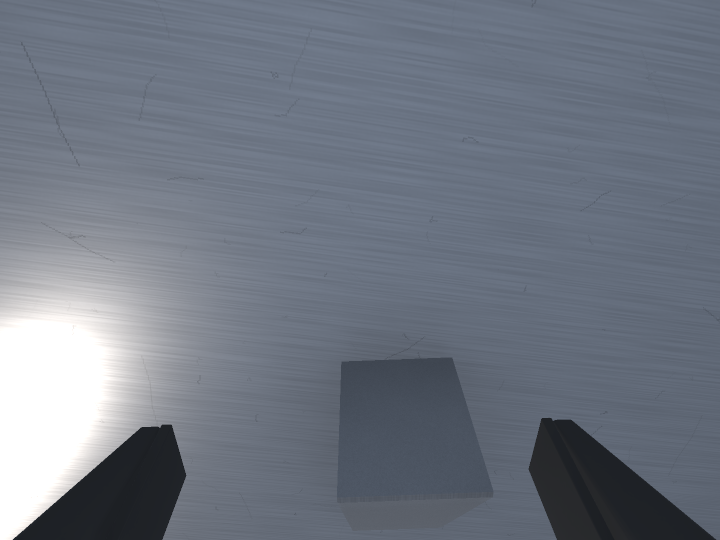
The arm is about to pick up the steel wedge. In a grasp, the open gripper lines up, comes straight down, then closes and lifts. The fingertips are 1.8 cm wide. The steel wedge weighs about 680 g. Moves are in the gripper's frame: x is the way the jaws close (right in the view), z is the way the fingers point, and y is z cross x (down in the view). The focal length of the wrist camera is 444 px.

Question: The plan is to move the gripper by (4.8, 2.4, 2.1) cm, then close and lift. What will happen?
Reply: A finger hits the steel wedge on the way in.

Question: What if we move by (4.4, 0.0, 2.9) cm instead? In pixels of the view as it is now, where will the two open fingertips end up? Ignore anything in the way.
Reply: (361, 366) and (644, 361)

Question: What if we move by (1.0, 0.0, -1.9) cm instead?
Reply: (197, 527) and (617, 519)
